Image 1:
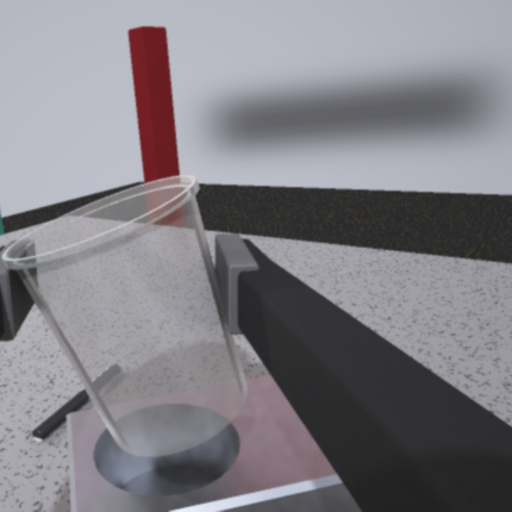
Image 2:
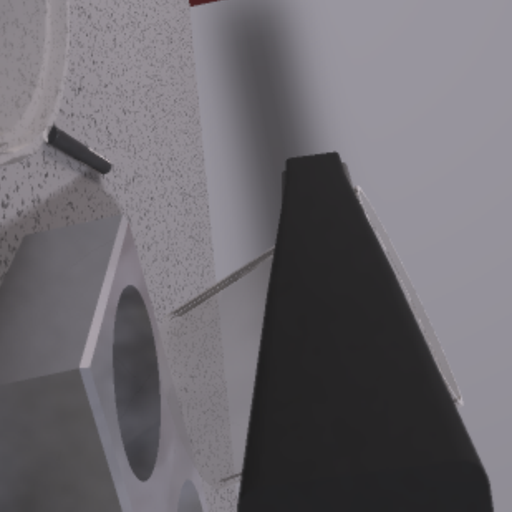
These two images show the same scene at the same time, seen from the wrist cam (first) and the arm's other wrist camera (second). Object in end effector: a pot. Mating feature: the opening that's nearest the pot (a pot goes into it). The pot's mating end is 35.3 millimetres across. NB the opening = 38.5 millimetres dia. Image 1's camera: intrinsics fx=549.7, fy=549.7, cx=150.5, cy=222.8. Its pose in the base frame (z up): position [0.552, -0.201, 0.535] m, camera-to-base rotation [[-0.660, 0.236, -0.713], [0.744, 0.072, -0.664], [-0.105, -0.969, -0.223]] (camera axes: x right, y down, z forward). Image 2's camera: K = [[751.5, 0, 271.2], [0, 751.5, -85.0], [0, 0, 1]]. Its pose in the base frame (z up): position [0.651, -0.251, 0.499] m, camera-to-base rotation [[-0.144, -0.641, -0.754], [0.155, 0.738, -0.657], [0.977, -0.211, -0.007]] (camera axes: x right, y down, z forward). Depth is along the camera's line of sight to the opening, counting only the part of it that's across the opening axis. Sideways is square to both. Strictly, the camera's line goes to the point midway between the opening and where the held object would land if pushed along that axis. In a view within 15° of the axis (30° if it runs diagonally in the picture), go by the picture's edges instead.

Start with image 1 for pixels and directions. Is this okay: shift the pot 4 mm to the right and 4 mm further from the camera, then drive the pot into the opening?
Not yet. That move goes the wrong way. Swing the pot's back end 15° to the right, pivoting on its leading end. Move the pot 4 mm to the left and 4 mm further from the camera. Then slide it straight in.
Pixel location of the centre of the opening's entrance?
(166, 443)
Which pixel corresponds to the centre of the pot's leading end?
(179, 406)
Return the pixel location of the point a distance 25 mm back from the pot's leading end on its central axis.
(143, 319)
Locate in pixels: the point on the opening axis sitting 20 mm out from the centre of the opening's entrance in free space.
(158, 374)
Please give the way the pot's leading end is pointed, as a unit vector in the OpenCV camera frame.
[0.36, 0.91, 0.21]
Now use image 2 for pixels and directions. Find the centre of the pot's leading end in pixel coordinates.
(196, 396)
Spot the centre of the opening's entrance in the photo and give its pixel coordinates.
(138, 377)
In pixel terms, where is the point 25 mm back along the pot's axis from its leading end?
(296, 344)
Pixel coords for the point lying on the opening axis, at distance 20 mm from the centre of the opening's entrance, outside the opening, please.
(224, 359)
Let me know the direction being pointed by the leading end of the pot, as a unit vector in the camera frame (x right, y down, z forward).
[-0.89, 0.46, 0.01]
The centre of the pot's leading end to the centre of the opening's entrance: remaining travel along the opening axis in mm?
13 mm
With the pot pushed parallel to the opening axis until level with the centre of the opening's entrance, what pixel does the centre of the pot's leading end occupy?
(139, 408)
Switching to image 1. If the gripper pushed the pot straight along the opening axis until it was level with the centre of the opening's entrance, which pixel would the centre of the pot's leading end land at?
(184, 452)
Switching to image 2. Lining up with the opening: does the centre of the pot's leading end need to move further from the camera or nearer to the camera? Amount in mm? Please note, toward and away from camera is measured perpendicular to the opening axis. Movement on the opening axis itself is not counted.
1 mm further
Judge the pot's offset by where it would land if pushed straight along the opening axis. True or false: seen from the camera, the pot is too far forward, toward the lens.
True
